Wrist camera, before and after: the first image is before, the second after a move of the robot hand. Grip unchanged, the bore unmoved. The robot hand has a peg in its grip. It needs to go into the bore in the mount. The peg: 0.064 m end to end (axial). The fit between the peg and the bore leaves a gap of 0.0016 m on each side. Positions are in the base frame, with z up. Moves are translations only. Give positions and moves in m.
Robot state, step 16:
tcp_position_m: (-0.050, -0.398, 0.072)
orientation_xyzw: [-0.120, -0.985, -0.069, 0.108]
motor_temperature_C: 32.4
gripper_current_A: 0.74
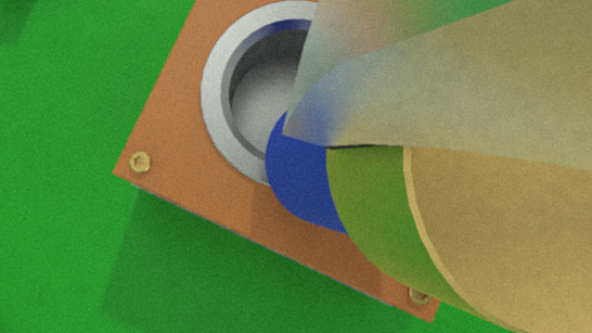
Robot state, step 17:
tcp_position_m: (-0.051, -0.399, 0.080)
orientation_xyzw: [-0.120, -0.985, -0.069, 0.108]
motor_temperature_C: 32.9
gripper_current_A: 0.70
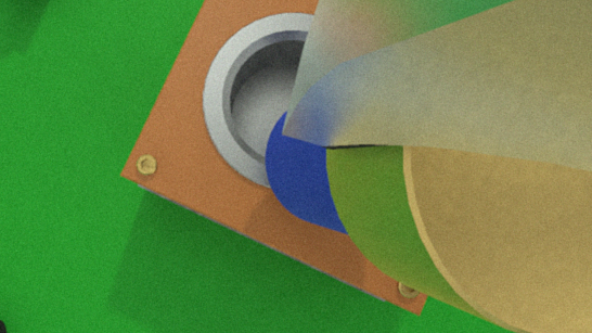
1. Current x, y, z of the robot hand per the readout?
(-0.051, -0.399, 0.080)
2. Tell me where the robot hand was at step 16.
(-0.050, -0.398, 0.072)
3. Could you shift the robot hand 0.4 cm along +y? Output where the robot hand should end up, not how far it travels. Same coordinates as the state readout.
(-0.051, -0.395, 0.080)
